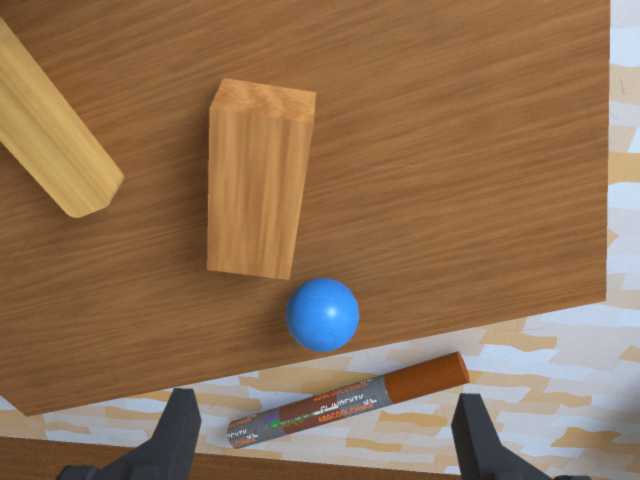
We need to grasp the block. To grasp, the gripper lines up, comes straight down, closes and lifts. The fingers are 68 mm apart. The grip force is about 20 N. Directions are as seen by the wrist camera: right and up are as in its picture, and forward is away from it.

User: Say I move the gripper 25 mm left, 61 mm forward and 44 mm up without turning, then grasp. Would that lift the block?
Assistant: Yes.

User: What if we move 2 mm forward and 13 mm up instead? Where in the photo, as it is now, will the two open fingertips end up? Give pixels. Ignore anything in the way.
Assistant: (200, 355) and (452, 360)
